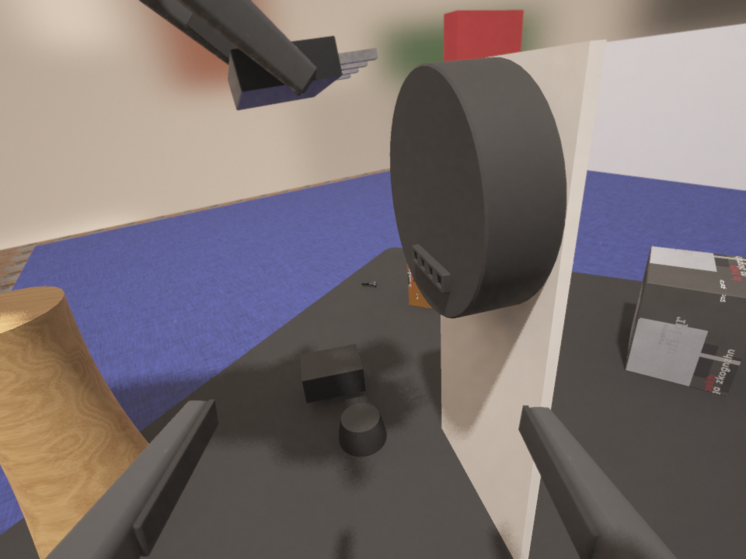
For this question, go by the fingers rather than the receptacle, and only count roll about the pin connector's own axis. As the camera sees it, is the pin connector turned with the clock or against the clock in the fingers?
against

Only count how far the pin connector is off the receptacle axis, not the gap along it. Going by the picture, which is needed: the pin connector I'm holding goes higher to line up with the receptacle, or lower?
lower

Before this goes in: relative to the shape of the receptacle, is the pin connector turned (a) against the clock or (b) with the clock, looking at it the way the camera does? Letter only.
a

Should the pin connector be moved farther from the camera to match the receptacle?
Yes

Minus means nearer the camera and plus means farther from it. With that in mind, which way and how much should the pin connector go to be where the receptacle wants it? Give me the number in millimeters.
+17.0 mm

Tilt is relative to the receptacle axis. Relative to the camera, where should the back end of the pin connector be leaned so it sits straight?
Away from the camera

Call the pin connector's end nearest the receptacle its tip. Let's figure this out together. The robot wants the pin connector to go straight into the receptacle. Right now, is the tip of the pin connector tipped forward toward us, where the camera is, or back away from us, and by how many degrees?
Back away from us, 6 degrees.

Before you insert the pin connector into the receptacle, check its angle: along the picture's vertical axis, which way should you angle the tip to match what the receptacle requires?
Down

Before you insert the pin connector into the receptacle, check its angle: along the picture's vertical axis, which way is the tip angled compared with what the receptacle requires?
Up
